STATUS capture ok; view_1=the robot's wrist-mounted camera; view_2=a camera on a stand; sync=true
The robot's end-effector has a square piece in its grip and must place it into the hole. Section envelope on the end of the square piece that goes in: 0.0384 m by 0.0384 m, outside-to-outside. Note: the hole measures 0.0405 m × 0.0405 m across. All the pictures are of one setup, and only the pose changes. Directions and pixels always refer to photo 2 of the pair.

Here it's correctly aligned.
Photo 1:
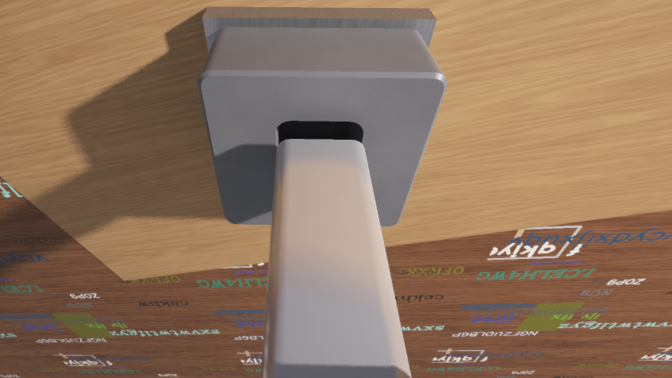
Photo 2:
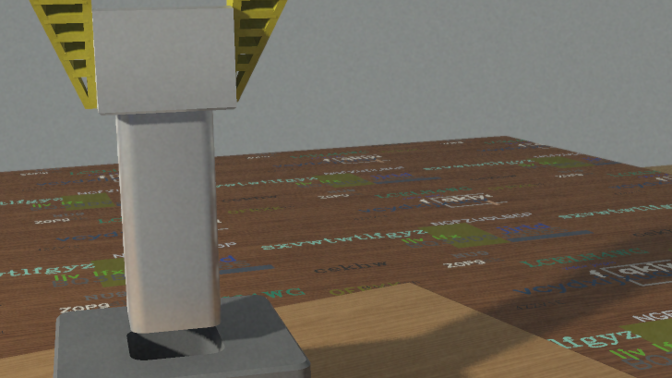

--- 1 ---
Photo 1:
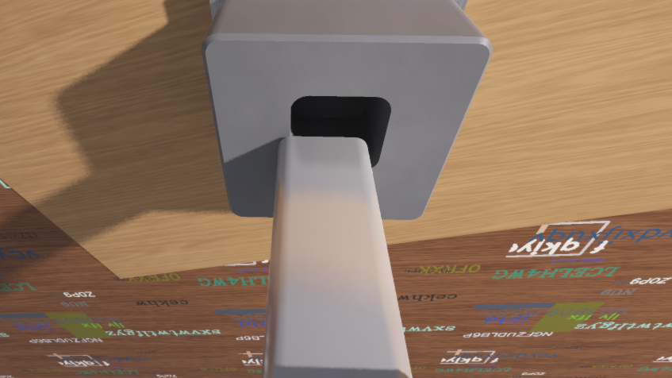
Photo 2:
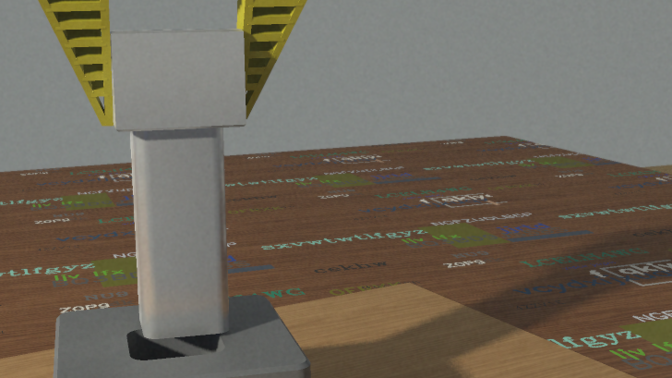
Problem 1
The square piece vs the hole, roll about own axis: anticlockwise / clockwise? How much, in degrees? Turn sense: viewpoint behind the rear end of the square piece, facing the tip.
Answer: 0 deg
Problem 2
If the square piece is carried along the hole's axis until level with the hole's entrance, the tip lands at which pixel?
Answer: (183, 327)

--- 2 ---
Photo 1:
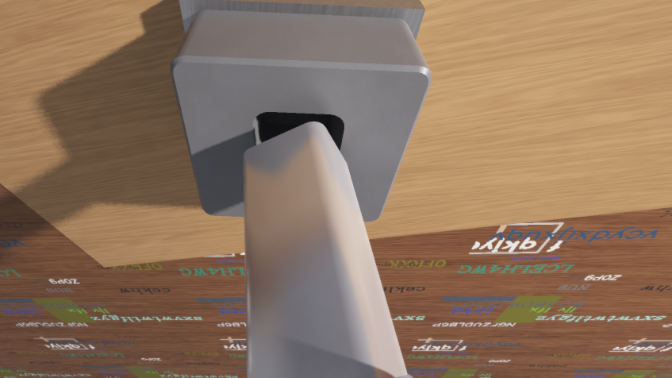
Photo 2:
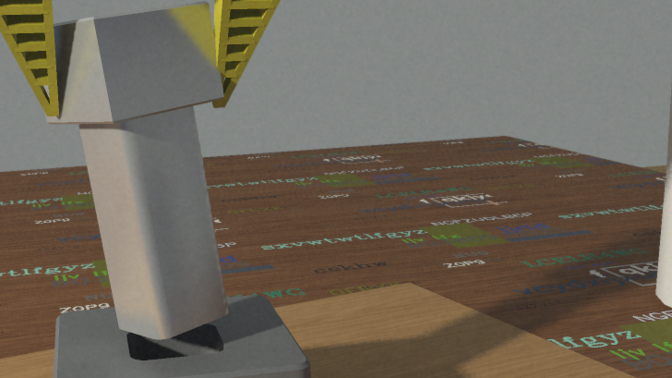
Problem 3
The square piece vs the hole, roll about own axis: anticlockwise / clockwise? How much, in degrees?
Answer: anticlockwise, 29 deg
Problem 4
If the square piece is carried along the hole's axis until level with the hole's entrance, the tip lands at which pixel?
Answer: (174, 341)

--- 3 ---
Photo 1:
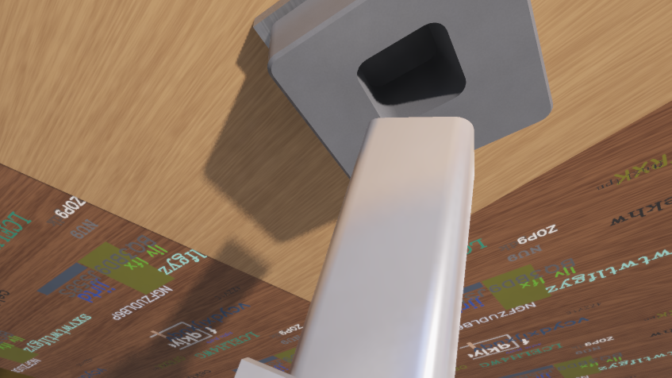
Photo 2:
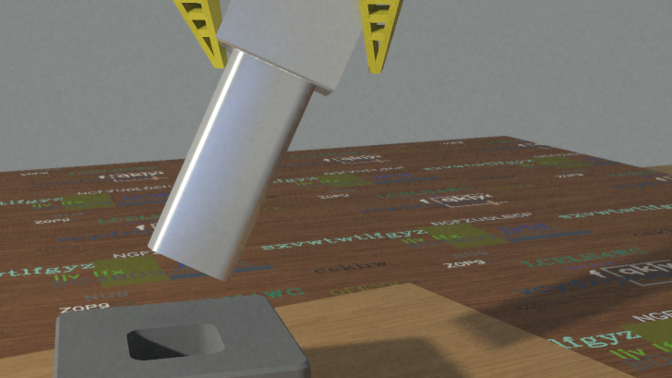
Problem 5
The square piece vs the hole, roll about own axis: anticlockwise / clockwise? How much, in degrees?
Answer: clockwise, 13 deg
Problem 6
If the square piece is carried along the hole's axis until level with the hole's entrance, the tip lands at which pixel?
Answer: (194, 331)

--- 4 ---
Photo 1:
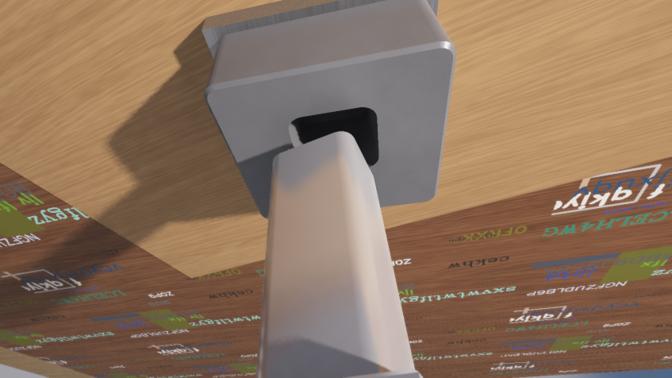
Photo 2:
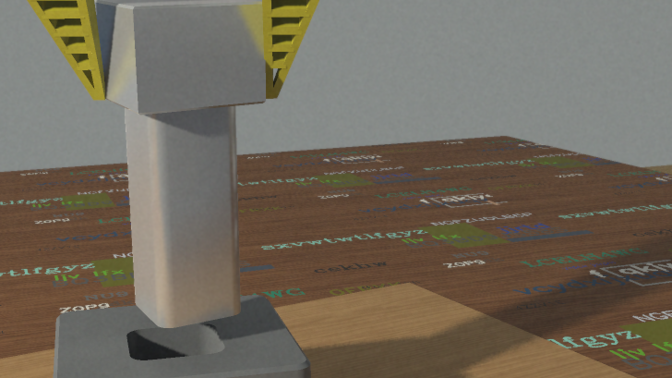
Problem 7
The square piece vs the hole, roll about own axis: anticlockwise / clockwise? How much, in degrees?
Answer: anticlockwise, 15 deg
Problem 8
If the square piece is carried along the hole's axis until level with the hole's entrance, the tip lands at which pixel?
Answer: (189, 337)

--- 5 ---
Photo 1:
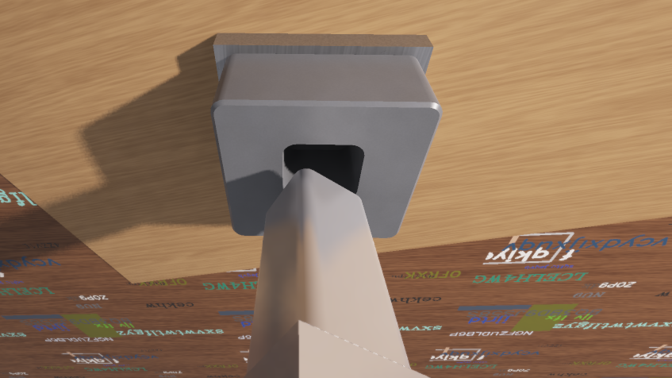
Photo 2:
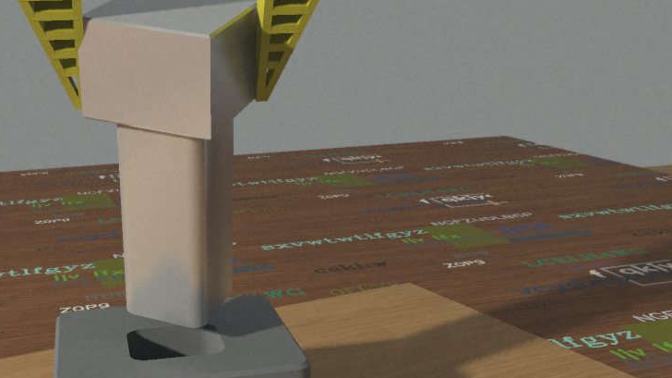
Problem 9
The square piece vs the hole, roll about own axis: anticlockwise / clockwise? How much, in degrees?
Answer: clockwise, 32 deg
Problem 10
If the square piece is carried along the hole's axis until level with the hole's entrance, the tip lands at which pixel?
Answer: (182, 333)
